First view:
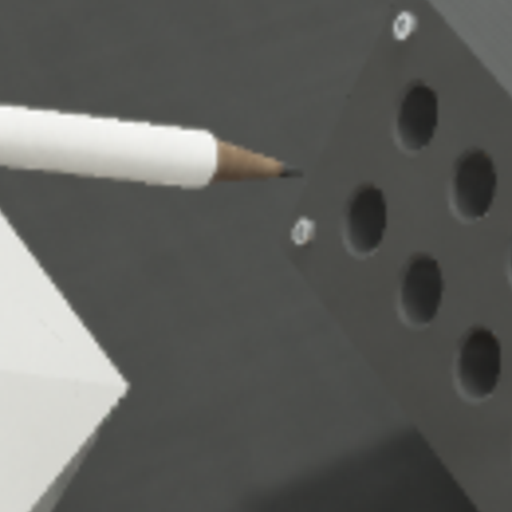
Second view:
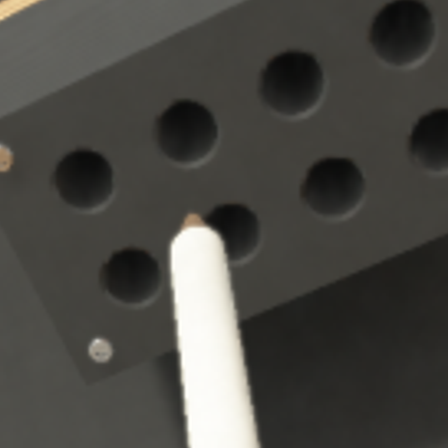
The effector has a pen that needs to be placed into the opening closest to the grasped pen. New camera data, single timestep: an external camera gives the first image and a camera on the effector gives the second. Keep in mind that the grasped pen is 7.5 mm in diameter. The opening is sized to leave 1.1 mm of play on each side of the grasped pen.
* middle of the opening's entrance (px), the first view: [471, 185]
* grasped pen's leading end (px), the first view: [301, 172]
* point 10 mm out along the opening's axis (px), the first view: [414, 178]
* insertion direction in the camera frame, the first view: [0.67, 0.16, 0.72]
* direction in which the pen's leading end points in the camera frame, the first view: [0.63, 0.16, 0.76]
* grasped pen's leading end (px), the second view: [191, 211]
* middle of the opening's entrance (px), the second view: [186, 133]
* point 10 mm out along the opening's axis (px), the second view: [187, 157]
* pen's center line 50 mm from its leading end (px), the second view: [211, 352]
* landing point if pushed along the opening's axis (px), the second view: [189, 141]
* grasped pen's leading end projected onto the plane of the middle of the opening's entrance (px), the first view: [467, 192]
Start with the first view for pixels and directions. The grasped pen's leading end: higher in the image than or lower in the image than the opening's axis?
lower
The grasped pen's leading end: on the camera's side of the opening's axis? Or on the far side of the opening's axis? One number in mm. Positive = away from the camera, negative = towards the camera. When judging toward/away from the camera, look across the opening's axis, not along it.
1
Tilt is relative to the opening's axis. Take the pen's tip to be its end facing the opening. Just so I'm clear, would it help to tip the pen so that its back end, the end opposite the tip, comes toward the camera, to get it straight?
No
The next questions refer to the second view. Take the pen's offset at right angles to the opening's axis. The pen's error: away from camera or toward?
Away from the camera.
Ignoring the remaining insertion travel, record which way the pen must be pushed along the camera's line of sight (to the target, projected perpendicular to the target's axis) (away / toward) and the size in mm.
Toward, 1 mm
